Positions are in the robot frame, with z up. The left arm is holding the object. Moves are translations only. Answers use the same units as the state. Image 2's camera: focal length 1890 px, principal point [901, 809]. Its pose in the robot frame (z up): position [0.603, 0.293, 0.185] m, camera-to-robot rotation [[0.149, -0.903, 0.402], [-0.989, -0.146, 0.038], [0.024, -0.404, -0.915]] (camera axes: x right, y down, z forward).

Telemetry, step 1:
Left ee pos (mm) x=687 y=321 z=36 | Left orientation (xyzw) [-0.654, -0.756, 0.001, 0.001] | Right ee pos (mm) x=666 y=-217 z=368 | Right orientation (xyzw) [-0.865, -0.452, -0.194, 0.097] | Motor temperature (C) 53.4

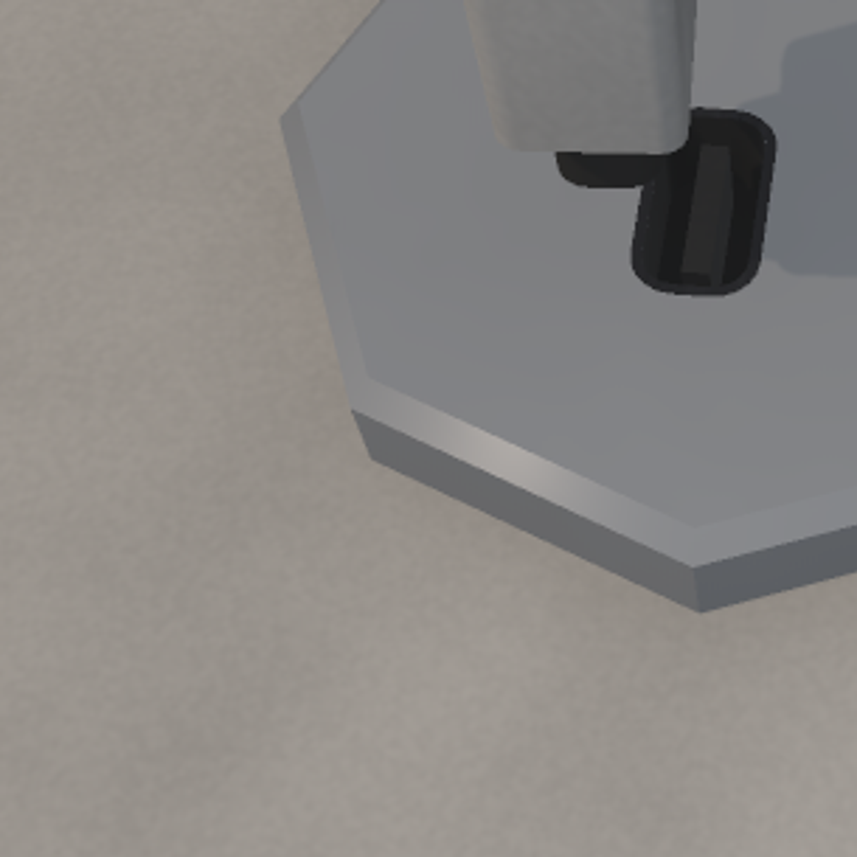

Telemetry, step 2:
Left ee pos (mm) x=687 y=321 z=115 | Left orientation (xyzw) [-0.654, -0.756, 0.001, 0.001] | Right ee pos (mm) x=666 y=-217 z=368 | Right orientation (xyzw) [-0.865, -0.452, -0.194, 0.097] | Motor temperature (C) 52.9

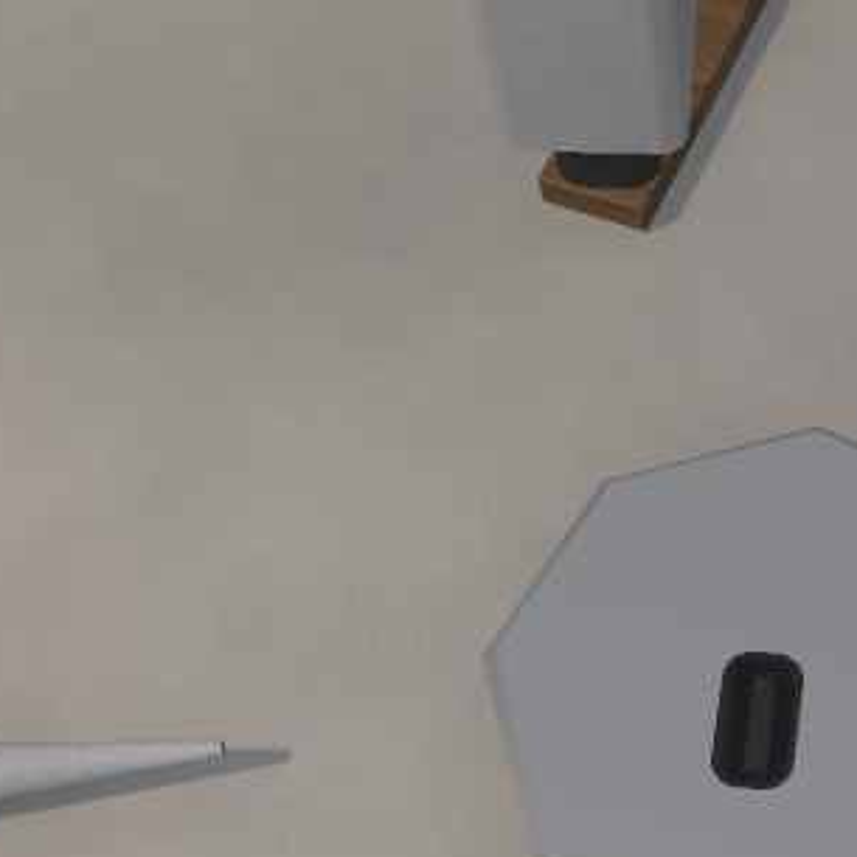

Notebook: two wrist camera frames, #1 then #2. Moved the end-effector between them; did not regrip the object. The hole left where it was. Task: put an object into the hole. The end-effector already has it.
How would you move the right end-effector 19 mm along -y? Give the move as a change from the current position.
x=0 y=-19 z=0

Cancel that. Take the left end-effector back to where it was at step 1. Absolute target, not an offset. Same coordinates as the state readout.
x=687 y=321 z=36
